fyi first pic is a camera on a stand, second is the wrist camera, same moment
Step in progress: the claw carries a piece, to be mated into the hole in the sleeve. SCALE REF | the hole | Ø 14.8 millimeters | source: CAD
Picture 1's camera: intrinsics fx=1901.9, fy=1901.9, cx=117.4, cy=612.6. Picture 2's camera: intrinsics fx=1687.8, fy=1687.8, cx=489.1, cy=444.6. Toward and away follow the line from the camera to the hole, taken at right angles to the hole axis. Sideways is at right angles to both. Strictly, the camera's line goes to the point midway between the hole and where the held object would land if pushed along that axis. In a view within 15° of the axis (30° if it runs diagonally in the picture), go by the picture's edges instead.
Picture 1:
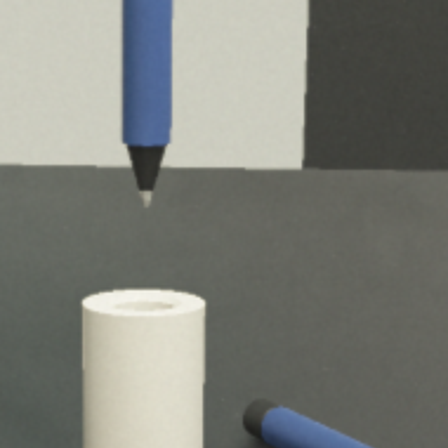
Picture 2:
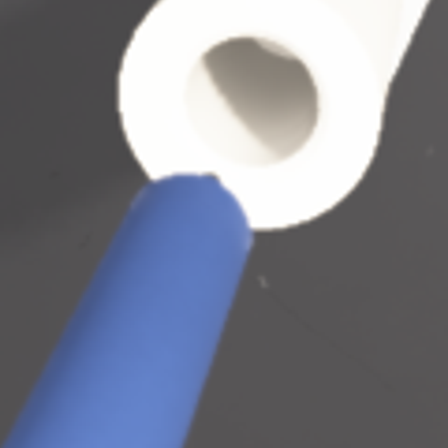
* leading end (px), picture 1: (146,205)
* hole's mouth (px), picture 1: (143,302)
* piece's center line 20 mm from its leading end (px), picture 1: (146,113)
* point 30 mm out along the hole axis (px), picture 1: (144,169)
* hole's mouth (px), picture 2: (250,106)
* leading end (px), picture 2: (213,175)
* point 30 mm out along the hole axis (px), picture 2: (206,209)
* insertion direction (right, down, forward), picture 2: [0.01, -0.49, 0.87]
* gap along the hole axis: 21.9 mm
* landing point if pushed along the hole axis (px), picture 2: (244,103)
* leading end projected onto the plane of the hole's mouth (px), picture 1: (145,302)
